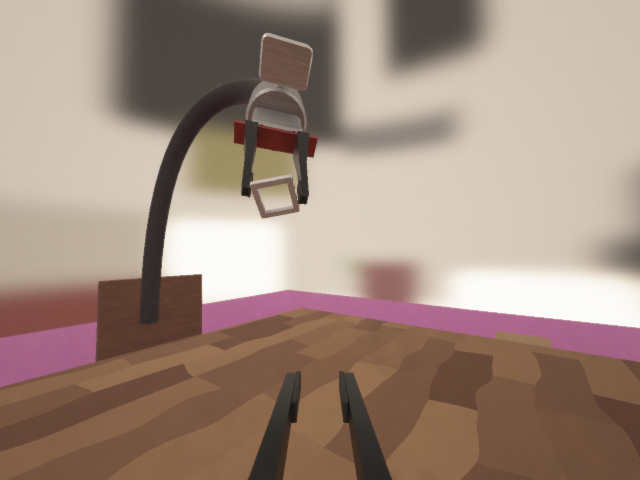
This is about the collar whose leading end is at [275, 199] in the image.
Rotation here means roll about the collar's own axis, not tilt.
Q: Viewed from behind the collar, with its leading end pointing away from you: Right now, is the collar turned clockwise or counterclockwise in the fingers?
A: clockwise

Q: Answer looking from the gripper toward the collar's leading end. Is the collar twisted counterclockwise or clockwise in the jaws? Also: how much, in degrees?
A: clockwise, 22°
